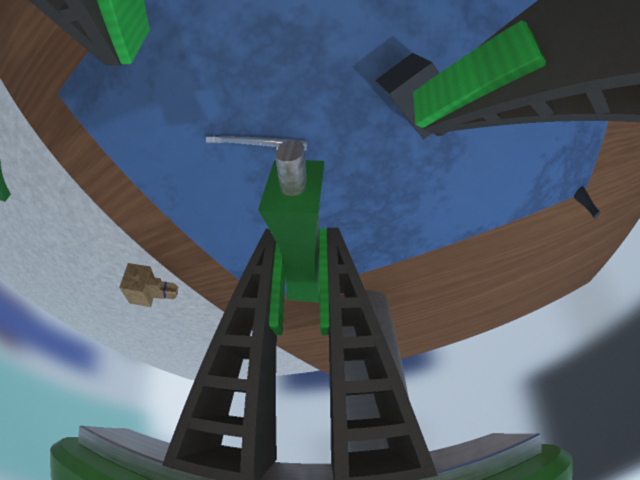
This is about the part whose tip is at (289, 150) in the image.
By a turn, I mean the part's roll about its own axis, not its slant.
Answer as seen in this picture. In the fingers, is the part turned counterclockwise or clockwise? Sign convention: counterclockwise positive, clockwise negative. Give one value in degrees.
-5
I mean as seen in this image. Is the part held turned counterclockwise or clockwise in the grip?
Clockwise
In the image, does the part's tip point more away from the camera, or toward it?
Toward
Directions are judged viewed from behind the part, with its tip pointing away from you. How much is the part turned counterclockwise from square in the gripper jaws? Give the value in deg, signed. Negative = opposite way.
5
